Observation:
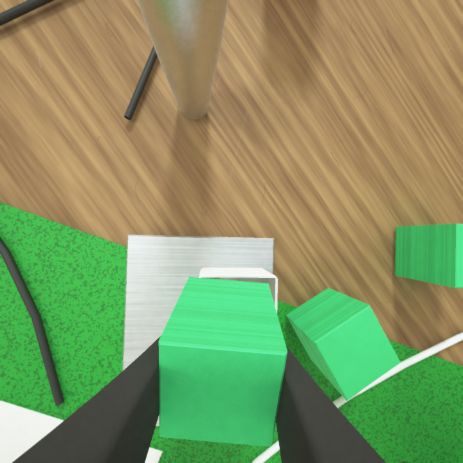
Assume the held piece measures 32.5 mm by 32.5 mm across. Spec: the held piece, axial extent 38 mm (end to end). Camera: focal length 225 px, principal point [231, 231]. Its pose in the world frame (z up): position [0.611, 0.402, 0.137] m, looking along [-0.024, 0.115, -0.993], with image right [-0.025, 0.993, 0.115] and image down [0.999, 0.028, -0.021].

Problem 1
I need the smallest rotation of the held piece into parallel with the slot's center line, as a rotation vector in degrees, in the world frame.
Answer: [-8, -16, 0]
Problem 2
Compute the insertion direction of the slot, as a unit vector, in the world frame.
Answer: [0.00, 0.00, -1.00]
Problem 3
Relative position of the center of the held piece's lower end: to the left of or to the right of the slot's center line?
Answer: Left
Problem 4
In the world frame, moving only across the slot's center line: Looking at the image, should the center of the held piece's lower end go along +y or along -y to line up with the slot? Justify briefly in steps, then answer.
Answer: Move right ≈ 5.1 mm, along [-0.35, 0.94, 0.00]
Move to the far side ≈ 7.5 mm, along [0.94, 0.35, 0.00]
y: 5.1 × 0.94 + 7.5 × 0.35 = 7.4 mm
So: +y
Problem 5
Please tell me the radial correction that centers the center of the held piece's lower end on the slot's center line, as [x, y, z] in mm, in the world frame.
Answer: [5.2, 7.4, 0.0]
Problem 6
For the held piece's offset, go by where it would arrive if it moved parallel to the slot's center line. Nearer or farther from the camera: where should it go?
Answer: farther
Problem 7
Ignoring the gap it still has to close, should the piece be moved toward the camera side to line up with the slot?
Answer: No
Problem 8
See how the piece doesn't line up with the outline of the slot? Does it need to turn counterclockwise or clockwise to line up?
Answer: counterclockwise
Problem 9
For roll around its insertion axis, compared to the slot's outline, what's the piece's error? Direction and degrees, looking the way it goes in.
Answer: Clockwise 2°
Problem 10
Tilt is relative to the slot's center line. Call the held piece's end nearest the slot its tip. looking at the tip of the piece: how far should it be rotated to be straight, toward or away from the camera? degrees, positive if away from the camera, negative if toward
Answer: +12°
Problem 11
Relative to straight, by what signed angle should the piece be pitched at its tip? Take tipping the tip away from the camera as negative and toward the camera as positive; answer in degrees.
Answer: -12°
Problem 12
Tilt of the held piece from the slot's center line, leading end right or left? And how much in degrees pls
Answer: 13 deg right
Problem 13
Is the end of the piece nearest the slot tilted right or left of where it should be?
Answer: right
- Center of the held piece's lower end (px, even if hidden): [225, 314]
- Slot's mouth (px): [238, 315]
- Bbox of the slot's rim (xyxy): [199, 277, 275, 354]
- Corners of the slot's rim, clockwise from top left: [201, 277], [275, 277], [274, 352], [199, 354]
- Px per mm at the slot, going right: 2.1
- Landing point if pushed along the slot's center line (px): [223, 304]
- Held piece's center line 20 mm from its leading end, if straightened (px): [231, 334]
